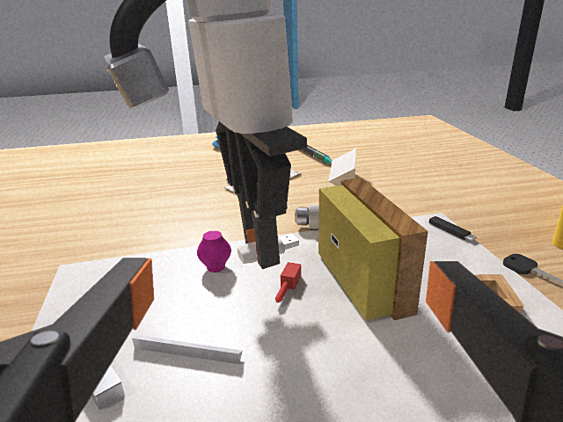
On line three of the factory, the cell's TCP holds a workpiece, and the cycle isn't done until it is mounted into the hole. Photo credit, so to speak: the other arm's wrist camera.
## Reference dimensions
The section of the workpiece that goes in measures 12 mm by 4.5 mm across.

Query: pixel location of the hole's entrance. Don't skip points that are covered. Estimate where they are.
[334, 240]

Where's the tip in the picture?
[295, 239]

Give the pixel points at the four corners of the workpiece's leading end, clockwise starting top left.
[292, 233], [298, 240], [299, 245], [292, 238]

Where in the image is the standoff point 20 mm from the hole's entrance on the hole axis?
[309, 245]

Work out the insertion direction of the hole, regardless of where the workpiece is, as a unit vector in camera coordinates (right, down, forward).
[0.96, -0.15, 0.24]

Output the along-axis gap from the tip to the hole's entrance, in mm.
30.9

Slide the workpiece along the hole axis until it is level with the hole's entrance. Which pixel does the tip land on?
[335, 232]

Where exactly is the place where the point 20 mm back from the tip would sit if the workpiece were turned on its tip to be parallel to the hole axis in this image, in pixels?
[269, 243]

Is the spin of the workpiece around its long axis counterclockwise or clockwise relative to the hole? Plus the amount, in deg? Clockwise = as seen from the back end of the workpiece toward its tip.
Unclear from this view: somewhere between 8° clockwise and 20° counterclockwise. A closer look or another angle would help.

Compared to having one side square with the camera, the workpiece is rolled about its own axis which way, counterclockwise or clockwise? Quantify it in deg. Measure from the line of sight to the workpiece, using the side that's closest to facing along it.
Can't tell exactly from this view: probably between 47° clockwise and 19° clockwise. A closer look or another angle would help.

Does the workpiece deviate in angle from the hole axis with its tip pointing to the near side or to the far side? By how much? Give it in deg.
4° to the far side

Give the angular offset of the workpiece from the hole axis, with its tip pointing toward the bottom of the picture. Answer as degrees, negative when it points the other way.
-6

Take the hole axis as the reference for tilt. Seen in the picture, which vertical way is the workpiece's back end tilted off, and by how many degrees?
Down, 6°

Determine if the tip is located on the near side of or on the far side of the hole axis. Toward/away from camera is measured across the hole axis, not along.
near side

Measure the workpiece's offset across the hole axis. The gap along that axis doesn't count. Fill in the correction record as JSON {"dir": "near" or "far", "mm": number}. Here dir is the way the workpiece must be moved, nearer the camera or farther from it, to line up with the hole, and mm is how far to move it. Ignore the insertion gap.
{"dir": "far", "mm": 3.6}
